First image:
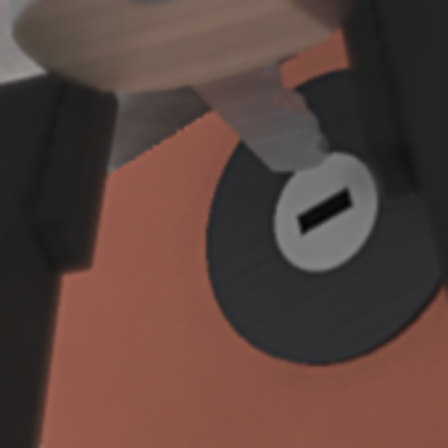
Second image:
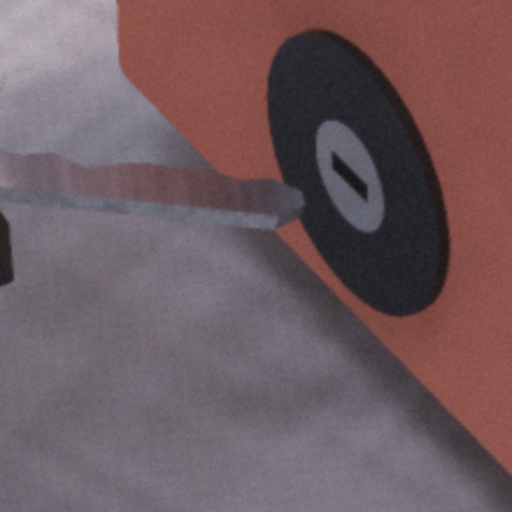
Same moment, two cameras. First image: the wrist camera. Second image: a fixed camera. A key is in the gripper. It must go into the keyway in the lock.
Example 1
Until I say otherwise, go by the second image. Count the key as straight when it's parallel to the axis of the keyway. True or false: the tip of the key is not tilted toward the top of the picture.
True

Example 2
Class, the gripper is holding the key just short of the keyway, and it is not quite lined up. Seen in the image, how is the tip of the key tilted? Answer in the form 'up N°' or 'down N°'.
down 28°

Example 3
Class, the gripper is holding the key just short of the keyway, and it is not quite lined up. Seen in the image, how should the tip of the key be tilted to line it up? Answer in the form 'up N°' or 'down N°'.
up 28°

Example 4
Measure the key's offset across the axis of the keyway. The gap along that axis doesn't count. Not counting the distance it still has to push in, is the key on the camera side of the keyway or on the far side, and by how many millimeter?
On the far side, 4 mm.

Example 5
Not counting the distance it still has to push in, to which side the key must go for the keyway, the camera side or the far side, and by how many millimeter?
To the camera side, 4 mm.

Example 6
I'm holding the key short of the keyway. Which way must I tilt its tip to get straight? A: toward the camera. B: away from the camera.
B

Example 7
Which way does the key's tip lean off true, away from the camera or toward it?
Toward

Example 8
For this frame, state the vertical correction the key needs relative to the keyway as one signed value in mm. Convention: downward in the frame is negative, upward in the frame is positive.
+1 mm
